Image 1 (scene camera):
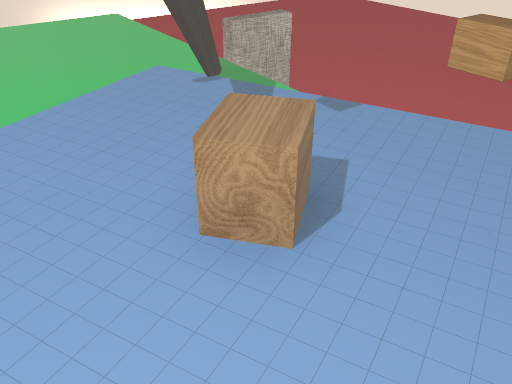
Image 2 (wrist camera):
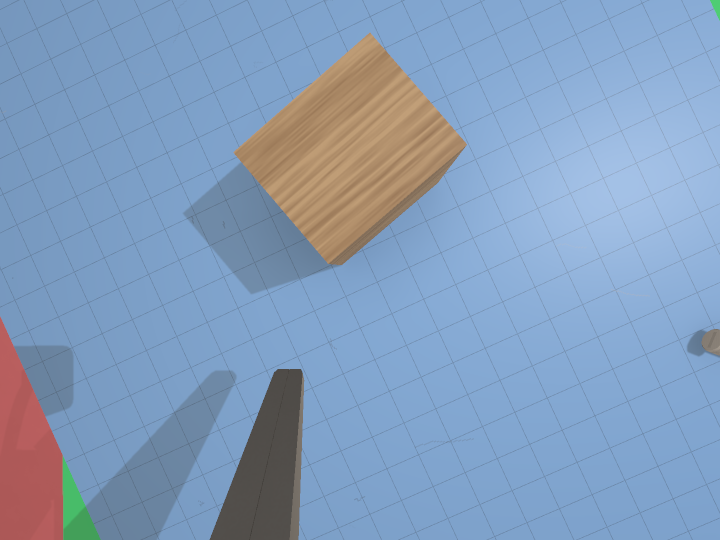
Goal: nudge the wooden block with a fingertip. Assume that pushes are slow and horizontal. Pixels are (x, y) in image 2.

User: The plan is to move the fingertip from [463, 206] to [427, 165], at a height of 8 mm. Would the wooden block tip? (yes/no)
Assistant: no
